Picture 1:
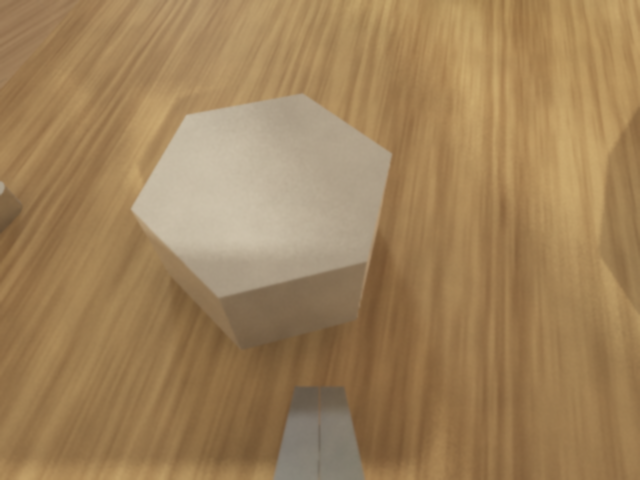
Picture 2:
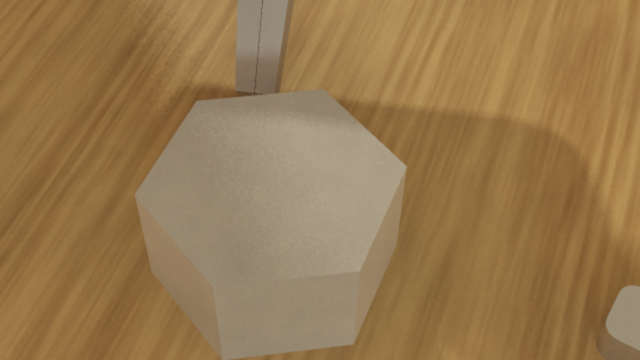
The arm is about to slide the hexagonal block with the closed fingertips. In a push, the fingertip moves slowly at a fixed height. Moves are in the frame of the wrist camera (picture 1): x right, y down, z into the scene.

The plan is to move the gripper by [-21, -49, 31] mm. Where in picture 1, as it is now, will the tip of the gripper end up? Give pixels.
[259, 232]

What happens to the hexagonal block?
It slides, and turns clockwise by about 20° (seen from above).

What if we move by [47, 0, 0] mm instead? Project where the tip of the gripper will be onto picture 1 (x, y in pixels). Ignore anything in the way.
[488, 407]

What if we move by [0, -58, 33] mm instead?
[319, 208]
